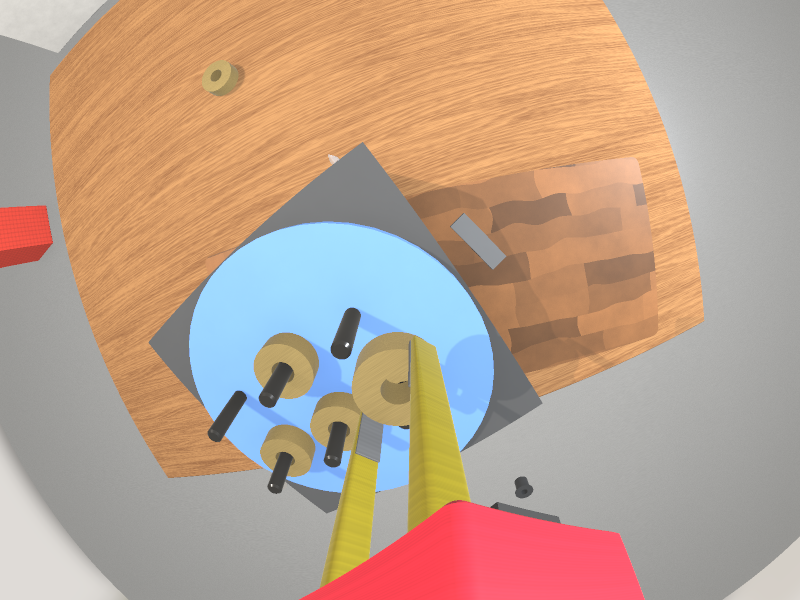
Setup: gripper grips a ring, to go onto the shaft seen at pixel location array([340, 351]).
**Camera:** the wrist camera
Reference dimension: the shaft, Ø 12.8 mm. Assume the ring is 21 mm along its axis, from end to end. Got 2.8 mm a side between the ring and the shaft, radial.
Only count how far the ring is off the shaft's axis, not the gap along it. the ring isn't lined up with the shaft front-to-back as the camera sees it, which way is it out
back, away from the camera
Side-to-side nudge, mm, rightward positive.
-34.6 mm
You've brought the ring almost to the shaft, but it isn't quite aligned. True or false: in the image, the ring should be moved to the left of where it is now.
True
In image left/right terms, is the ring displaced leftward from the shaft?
No
